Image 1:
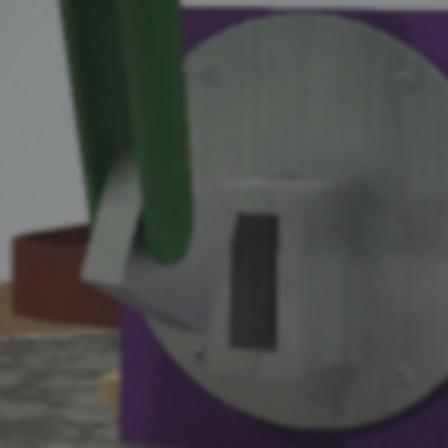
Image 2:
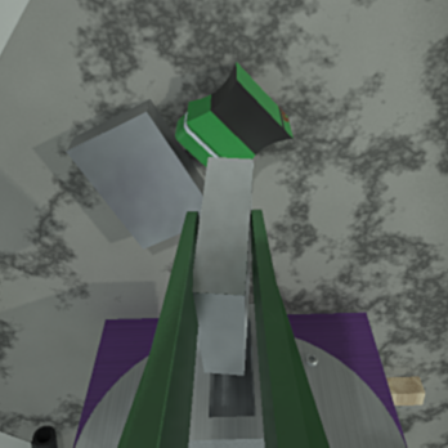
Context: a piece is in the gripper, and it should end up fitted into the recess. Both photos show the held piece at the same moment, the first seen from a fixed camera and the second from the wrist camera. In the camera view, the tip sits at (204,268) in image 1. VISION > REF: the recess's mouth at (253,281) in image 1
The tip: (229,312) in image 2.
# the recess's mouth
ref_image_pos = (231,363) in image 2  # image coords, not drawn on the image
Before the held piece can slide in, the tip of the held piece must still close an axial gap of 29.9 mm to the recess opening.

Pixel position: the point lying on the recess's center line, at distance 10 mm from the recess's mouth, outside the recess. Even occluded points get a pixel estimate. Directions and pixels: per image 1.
(237,285)
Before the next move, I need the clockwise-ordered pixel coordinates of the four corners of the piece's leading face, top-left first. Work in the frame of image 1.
(202,203), (239,209), (206,335), (170,328)
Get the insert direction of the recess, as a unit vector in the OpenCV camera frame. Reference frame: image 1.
[0.52, 0.01, 0.85]
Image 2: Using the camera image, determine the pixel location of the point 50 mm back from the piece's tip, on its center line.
(224,219)
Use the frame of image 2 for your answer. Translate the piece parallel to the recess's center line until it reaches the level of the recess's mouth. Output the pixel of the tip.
(231,381)
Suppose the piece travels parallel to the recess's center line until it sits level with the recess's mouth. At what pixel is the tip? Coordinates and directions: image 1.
(253,257)
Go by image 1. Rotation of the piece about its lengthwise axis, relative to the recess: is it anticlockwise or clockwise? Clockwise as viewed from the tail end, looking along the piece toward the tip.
Clockwise
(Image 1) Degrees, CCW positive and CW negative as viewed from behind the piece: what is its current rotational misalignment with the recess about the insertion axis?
-5°
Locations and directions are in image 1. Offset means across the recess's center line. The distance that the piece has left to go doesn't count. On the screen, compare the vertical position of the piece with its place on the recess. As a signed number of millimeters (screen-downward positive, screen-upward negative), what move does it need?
+6 mm
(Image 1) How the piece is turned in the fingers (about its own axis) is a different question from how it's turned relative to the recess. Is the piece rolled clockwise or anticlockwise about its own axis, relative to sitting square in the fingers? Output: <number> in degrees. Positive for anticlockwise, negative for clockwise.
-6
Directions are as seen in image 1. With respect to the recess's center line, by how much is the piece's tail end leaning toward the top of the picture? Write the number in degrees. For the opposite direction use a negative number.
20
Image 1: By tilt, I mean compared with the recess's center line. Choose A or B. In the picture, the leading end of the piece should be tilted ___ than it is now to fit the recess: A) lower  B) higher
B
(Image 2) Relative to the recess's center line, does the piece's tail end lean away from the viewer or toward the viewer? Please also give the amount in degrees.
Toward, 21°
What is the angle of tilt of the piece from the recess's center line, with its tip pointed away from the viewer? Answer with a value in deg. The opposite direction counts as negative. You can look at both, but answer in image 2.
21
